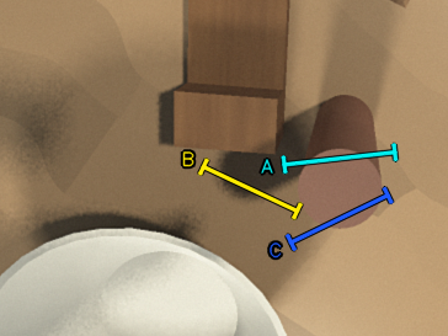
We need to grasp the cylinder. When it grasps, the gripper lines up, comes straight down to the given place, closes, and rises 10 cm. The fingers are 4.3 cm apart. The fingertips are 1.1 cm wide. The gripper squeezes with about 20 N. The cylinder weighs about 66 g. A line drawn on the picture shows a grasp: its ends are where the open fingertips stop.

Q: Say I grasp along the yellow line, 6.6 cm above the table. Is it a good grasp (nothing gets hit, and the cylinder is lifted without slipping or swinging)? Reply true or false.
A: false
